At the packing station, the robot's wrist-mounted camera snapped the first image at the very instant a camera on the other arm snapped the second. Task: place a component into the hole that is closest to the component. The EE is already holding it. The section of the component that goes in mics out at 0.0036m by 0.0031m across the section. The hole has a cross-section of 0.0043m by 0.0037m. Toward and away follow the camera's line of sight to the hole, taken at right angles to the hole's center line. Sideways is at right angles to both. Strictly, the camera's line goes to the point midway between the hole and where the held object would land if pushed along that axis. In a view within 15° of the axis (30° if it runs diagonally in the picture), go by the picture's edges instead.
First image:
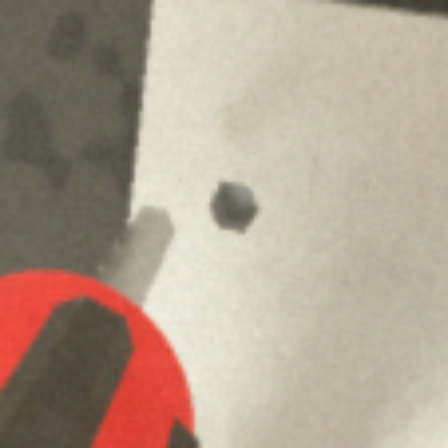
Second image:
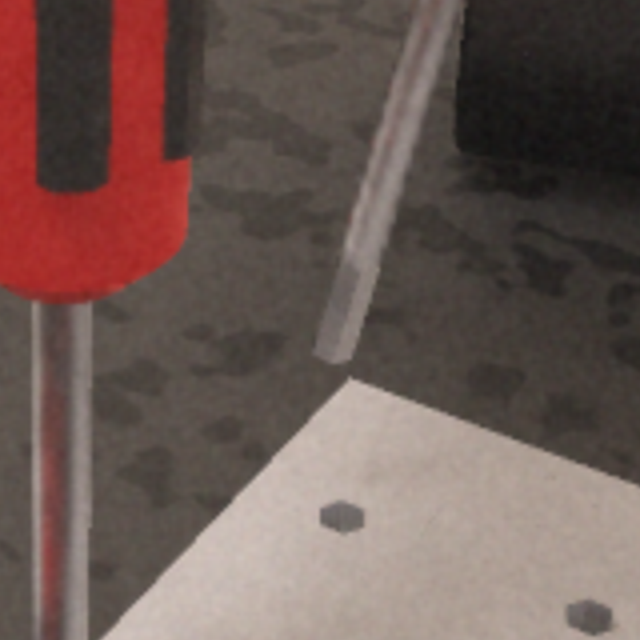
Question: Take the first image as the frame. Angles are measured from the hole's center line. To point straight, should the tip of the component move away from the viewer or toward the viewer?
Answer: toward
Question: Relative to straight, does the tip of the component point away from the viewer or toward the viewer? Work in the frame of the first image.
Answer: away
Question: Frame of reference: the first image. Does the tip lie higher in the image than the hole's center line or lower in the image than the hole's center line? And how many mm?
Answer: higher, 1.5 mm
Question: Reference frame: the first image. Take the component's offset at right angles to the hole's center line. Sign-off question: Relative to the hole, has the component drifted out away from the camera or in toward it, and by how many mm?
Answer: Out away from the camera, 1.9 mm
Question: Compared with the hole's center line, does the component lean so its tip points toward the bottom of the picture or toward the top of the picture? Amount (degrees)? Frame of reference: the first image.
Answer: up, 6.1 deg
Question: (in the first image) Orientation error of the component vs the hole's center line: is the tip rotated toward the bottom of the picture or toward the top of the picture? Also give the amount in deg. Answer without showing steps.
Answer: up, 6.1 deg
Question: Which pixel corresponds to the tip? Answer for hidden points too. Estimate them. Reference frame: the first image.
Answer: [152, 227]
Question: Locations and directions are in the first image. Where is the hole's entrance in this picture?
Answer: [233, 207]
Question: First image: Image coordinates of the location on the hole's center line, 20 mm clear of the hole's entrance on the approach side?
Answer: [168, 243]
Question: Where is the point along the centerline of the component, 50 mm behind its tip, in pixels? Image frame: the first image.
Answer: [64, 393]
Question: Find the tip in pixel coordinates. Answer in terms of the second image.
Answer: [331, 351]
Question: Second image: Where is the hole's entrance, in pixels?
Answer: [343, 516]
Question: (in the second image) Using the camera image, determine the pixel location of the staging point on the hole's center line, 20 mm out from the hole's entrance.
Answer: [361, 319]
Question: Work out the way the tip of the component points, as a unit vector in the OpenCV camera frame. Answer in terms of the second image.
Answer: [-0.14, 0.75, 0.64]
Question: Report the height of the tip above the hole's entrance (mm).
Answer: 15.8 mm
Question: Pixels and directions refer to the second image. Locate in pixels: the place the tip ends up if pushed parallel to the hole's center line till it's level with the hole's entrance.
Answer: [318, 505]
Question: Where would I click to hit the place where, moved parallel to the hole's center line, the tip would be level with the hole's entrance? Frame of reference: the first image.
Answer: [204, 200]
